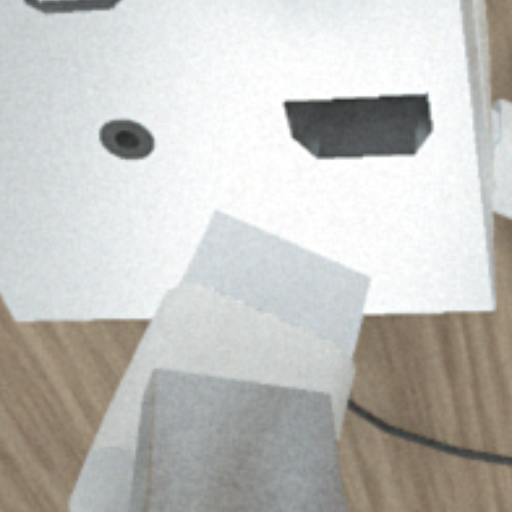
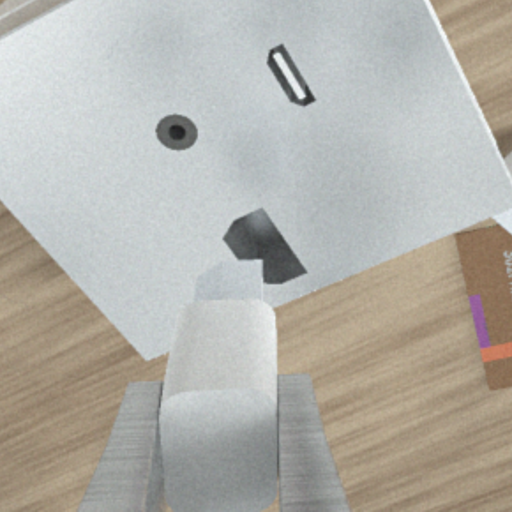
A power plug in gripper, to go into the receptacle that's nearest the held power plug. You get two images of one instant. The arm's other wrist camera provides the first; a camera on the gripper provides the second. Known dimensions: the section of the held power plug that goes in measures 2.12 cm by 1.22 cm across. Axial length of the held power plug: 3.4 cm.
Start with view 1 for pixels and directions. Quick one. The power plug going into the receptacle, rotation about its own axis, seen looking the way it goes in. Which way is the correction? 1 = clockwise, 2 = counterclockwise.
2
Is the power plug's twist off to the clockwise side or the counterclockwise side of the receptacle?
clockwise
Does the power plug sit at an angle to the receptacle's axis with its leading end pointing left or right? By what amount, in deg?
Right, 8 degrees
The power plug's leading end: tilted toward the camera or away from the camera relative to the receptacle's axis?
Away
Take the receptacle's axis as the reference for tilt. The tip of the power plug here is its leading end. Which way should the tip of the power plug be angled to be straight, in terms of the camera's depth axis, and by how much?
Toward the camera, 5°
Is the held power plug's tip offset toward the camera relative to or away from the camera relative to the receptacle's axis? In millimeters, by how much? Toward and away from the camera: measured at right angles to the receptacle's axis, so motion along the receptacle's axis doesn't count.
Away, 2.7 mm
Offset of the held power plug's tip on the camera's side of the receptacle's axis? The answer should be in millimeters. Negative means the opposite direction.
-2.7
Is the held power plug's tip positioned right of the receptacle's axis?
No
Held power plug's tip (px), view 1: (279,271)
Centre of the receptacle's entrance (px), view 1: (360,128)
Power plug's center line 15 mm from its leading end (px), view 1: (244,367)
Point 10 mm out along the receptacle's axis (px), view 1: (354,178)
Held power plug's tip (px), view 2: (231,308)
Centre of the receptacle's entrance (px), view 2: (262,251)
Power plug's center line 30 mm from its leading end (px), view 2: (221,432)
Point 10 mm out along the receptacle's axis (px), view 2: (259,281)
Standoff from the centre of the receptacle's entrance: 25.2 mm
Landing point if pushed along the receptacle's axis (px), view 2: (241,226)
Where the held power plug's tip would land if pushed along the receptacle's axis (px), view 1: (304,133)
